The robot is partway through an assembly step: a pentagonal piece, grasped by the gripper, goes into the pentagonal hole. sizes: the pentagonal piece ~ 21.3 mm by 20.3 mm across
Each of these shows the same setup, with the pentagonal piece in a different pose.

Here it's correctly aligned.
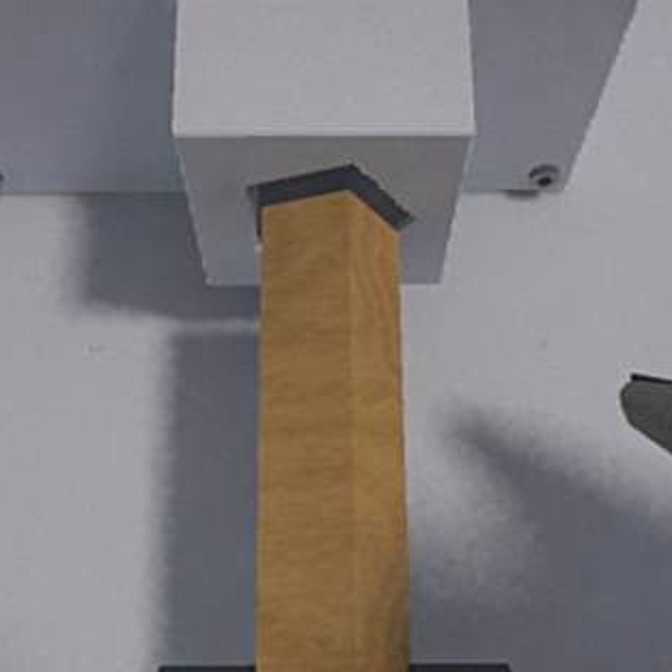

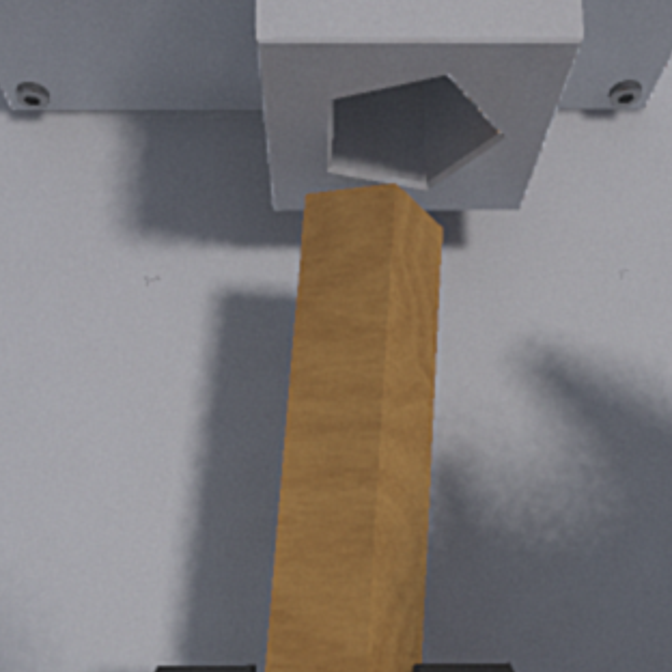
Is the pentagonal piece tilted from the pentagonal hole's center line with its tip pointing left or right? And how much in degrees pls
right, 4 degrees

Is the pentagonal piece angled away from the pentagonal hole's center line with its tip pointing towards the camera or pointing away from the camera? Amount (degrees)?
away, 2 degrees

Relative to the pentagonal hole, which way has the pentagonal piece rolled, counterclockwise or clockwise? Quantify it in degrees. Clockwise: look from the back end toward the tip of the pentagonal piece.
0 degrees
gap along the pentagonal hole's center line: 9 mm

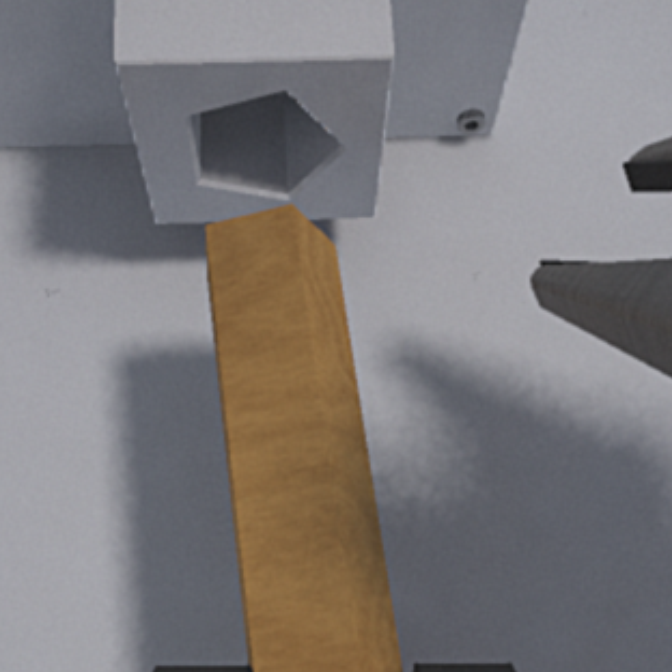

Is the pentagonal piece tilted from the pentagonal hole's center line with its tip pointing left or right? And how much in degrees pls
left, 5 degrees

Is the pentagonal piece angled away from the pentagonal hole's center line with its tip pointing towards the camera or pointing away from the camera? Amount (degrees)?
away, 2 degrees

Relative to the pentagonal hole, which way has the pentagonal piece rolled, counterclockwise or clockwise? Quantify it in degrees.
clockwise, 5 degrees
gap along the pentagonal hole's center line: 20 mm

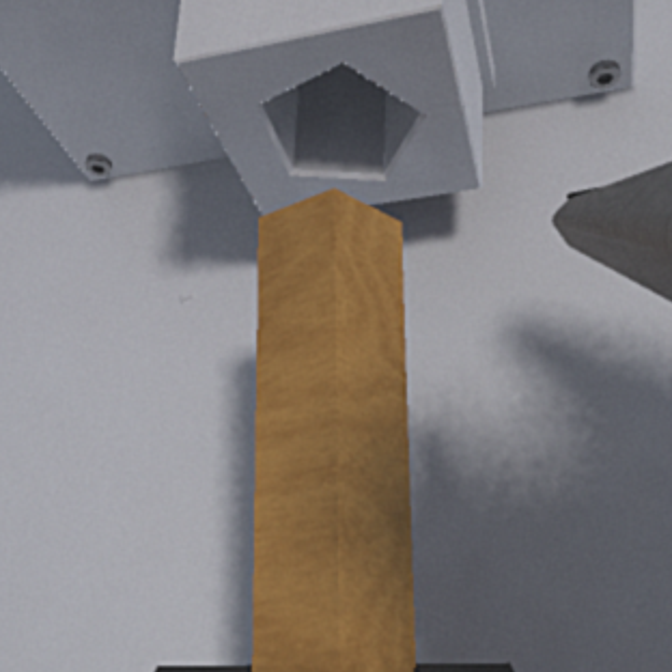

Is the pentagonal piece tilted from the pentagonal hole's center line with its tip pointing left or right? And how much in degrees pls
left, 3 degrees

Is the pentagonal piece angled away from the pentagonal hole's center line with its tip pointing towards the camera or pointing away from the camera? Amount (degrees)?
towards, 3 degrees

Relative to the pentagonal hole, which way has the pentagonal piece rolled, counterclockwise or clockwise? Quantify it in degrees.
clockwise, 3 degrees
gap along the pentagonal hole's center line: 21 mm

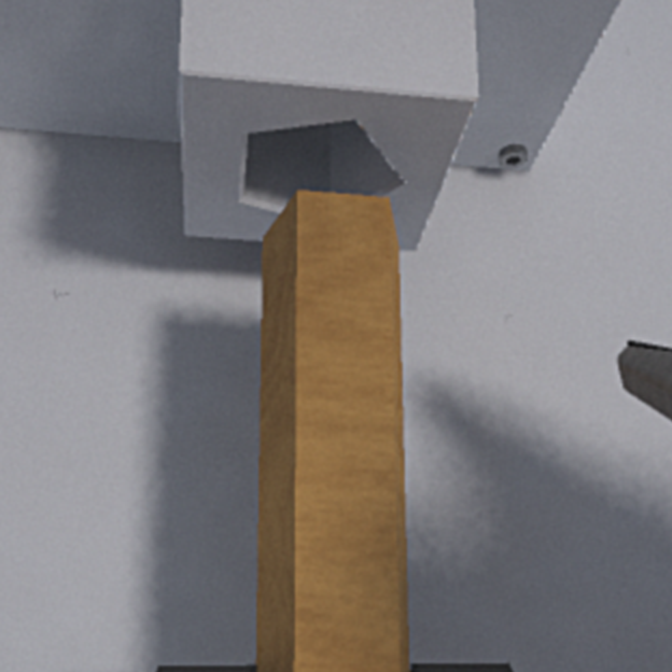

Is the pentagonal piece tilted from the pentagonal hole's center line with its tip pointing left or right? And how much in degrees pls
0 degrees

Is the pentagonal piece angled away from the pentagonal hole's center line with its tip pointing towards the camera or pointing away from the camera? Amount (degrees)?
0 degrees

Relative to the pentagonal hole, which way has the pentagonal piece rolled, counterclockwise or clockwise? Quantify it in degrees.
clockwise, 18 degrees
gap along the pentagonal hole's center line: 9 mm

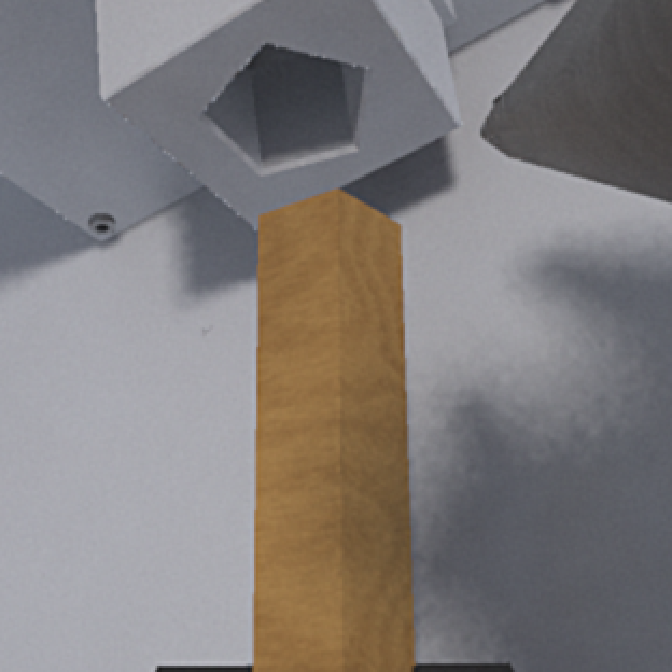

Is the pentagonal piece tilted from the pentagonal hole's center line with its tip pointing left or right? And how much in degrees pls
right, 7 degrees

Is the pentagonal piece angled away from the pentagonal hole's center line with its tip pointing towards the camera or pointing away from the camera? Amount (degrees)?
towards, 3 degrees

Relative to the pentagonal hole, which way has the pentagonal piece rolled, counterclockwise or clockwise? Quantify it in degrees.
clockwise, 20 degrees
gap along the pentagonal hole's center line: 17 mm

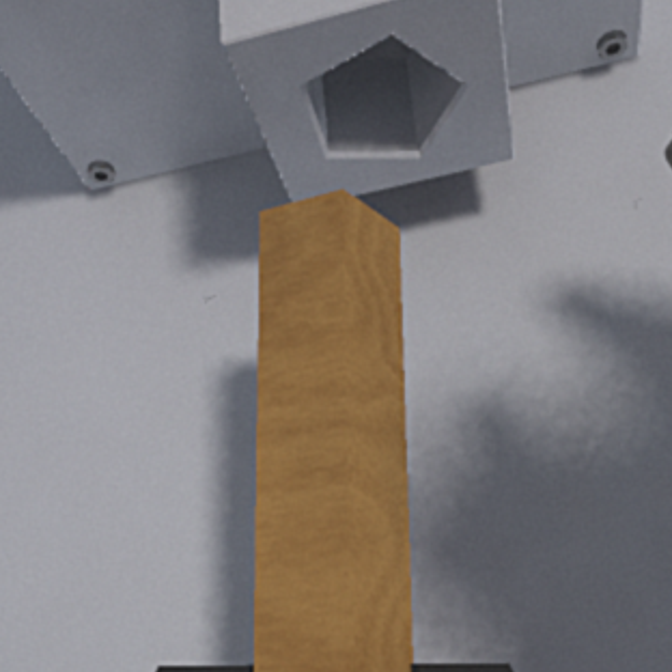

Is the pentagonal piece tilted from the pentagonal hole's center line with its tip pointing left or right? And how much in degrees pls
right, 4 degrees

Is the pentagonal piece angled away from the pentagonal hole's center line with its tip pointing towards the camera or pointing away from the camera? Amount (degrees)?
towards, 4 degrees

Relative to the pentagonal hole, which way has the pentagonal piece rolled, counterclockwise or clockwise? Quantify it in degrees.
clockwise, 8 degrees
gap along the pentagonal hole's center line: 23 mm

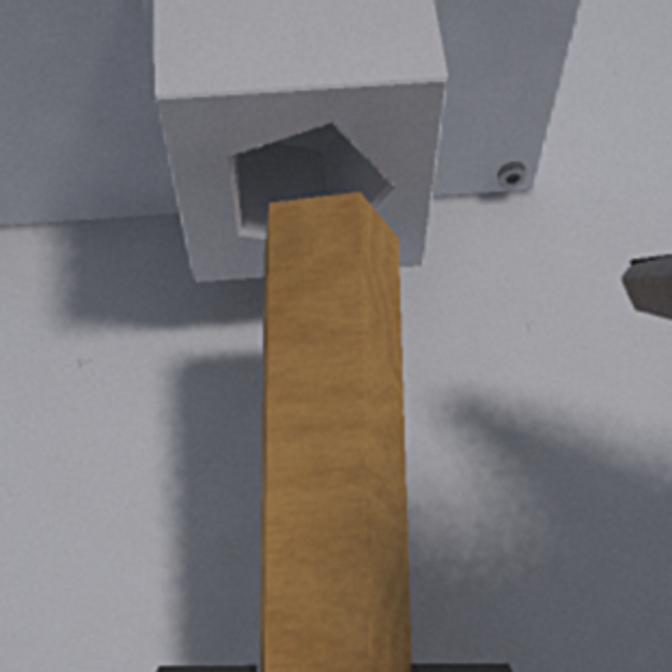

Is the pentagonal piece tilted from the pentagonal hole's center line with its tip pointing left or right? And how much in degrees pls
right, 5 degrees

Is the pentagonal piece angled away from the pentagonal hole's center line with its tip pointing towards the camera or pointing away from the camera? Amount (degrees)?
towards, 9 degrees

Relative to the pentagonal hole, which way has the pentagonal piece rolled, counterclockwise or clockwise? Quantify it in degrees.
clockwise, 7 degrees
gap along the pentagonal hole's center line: 8 mm
